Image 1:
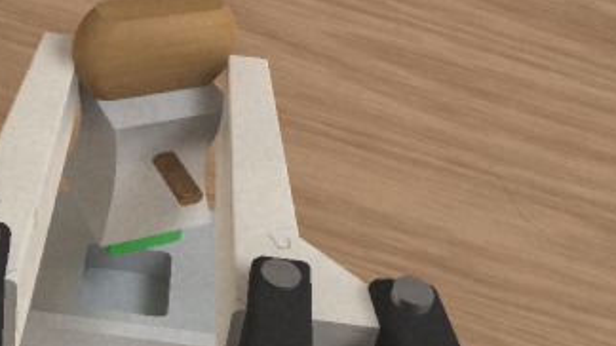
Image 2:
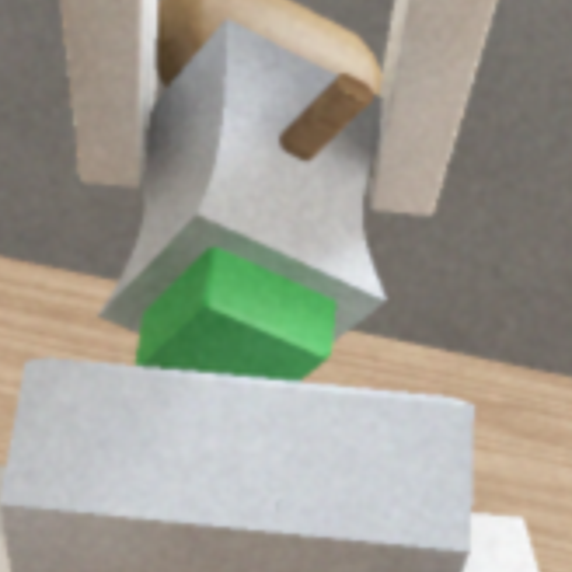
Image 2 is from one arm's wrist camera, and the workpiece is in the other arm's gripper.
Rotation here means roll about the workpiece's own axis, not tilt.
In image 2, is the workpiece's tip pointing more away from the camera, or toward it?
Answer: toward
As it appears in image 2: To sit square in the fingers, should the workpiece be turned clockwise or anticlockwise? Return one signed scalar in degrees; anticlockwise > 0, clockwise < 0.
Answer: 28
